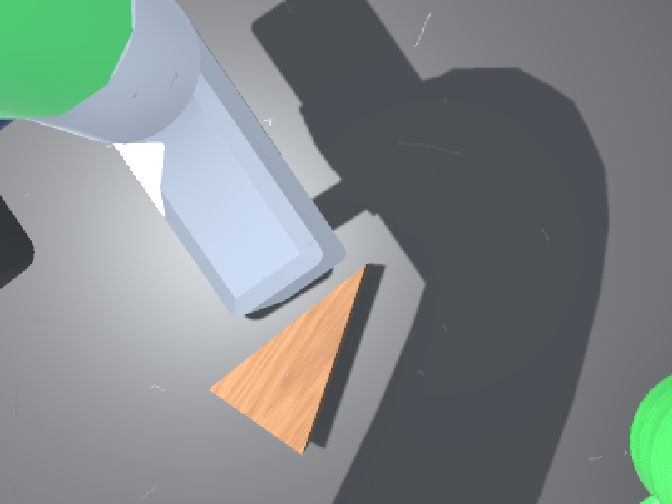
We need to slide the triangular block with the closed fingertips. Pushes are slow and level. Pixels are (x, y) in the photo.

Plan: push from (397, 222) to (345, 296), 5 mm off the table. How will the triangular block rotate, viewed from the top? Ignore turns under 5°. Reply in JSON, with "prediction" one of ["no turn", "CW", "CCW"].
{"prediction": "no turn"}
